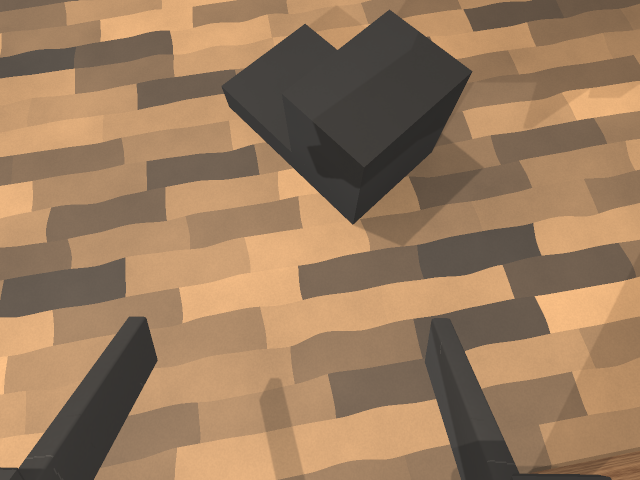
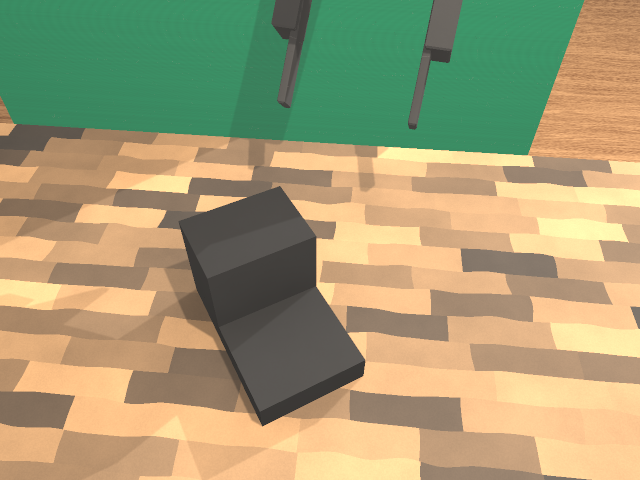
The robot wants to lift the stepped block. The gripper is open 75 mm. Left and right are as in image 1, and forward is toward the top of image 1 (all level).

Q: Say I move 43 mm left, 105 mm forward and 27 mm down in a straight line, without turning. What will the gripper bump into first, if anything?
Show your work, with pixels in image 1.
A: Path of the gripper's tip: [289, 338] to [200, 89]
Height above the table: 70 mm to 43 mm
After 70 mm, a finger hits the stepped block at [341, 147].
Answer: The stepped block
